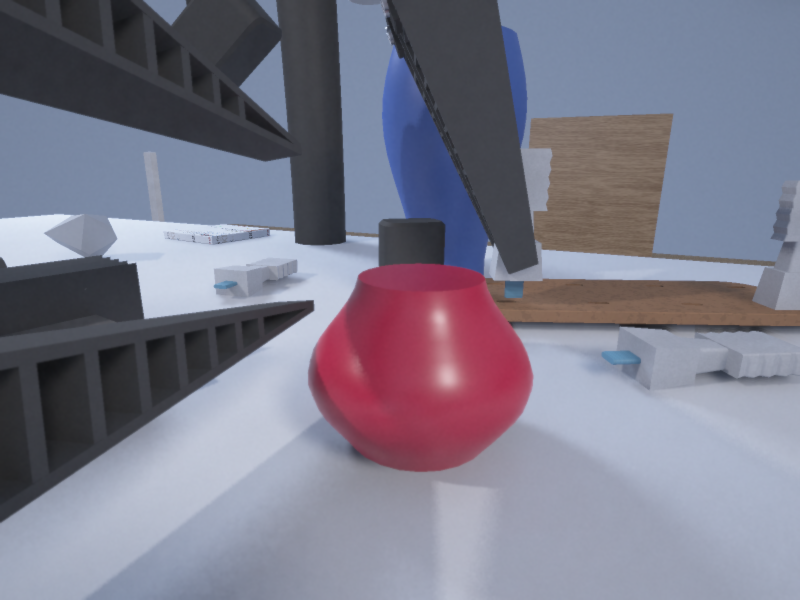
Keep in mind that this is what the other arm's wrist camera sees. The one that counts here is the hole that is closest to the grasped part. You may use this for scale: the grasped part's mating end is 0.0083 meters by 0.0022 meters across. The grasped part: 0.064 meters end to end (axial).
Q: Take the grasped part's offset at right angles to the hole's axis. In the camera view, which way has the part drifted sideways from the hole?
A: To the right
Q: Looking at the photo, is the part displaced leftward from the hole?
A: No
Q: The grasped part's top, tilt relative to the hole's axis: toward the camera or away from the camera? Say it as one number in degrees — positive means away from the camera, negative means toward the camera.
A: 0
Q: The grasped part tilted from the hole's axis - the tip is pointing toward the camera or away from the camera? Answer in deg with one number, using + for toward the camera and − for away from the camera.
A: 0
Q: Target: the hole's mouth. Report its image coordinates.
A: (506, 301)
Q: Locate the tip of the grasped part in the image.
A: (513, 297)
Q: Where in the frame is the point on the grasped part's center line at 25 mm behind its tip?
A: (517, 242)
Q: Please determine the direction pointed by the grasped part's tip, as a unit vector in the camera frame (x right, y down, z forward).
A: [-0.01, 0.96, 0.27]
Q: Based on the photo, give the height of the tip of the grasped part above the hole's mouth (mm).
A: 2.6
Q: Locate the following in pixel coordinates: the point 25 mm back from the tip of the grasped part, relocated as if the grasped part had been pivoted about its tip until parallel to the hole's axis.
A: (517, 242)
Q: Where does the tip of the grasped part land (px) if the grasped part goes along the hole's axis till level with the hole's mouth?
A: (512, 302)
